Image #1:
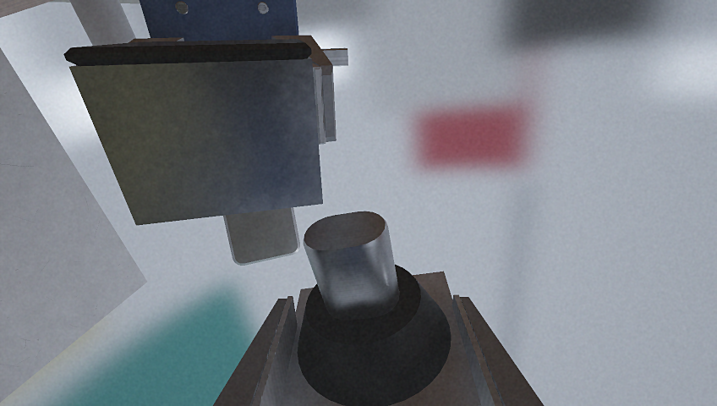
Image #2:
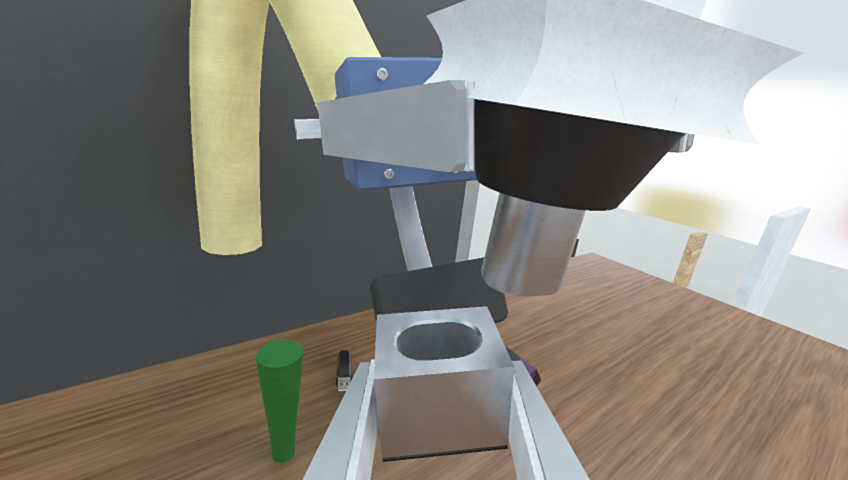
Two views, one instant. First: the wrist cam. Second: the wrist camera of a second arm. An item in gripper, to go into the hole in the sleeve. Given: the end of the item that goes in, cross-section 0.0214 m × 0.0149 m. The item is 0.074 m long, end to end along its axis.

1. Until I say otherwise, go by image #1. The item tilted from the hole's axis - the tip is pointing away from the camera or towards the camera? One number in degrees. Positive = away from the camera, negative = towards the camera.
0

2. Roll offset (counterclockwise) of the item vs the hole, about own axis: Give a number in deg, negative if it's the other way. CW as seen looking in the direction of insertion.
14

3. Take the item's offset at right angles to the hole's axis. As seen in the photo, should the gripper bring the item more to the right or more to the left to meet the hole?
It should bring it more to the left.

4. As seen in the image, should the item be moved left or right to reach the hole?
Left

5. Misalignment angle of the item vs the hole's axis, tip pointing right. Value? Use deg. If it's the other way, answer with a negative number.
-10

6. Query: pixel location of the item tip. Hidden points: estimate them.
(344, 229)

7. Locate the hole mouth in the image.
(241, 184)

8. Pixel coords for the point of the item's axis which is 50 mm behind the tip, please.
(376, 350)

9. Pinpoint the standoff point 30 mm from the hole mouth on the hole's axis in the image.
(263, 286)

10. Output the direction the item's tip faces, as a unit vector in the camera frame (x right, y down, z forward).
[-0.19, -0.84, -0.52]

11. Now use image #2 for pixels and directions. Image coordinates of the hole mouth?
(438, 337)

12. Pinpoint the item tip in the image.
(520, 281)

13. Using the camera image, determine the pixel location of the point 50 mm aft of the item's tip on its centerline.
(578, 70)

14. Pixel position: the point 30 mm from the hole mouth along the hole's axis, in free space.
(435, 230)

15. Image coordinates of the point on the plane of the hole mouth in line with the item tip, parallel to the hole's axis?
(516, 326)

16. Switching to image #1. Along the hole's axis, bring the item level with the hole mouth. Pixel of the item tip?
(342, 178)

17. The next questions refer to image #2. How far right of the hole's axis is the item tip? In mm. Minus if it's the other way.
20.6

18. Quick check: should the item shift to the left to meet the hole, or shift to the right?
It should shift to the left.

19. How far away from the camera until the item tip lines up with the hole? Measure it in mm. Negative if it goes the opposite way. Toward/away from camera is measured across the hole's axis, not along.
-7.5

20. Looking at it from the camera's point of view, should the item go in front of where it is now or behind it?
front
